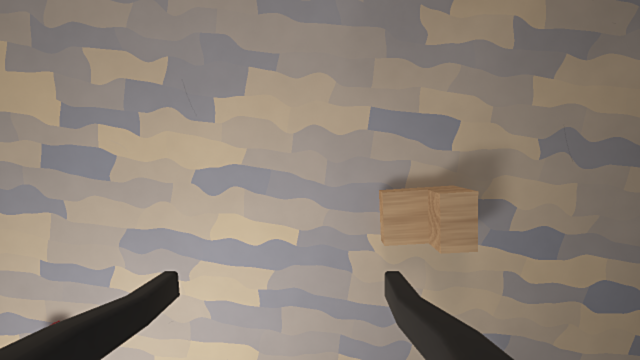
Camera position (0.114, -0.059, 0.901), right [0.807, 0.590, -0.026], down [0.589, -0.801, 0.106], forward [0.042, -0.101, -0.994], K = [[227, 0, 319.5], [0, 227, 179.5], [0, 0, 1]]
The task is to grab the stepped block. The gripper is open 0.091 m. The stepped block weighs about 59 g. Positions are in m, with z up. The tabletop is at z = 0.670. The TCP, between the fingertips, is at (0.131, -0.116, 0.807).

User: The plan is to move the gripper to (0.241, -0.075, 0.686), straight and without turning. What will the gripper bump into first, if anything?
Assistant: The stepped block

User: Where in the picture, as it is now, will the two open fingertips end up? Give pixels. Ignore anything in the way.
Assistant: (373, 246) and (468, 246)
